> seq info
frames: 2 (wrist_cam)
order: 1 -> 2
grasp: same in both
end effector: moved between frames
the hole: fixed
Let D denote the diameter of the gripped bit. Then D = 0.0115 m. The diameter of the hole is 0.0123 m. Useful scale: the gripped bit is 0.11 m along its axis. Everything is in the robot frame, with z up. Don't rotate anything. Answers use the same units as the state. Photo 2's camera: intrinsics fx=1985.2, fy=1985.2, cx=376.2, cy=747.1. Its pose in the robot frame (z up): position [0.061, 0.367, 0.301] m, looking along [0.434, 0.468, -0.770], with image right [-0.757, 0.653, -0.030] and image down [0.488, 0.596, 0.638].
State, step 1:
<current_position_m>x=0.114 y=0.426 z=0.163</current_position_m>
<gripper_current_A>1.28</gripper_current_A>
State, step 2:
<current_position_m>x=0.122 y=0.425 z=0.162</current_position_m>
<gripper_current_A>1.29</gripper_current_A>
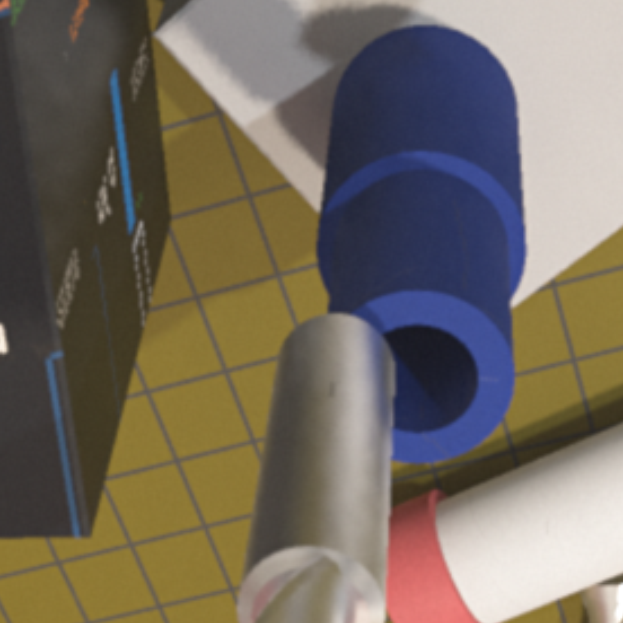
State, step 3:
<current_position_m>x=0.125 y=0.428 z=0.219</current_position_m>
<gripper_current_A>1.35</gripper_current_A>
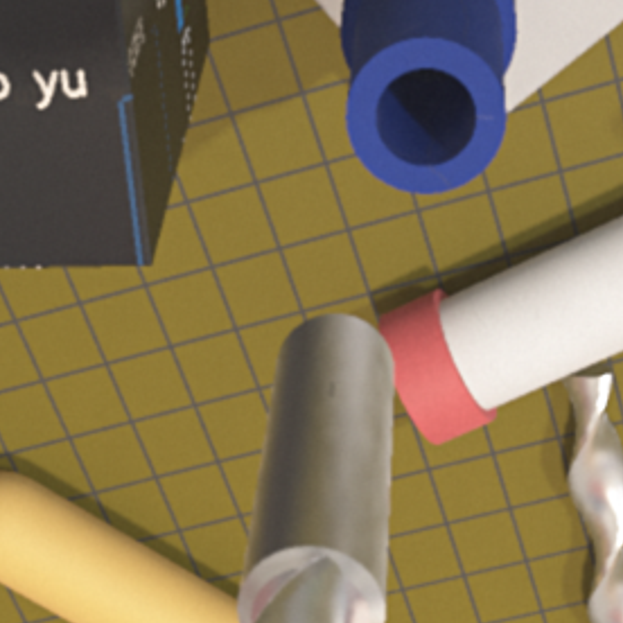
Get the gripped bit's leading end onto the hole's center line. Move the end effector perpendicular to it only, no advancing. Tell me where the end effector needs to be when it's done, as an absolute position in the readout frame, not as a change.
x=0.118 y=0.433 z=0.219
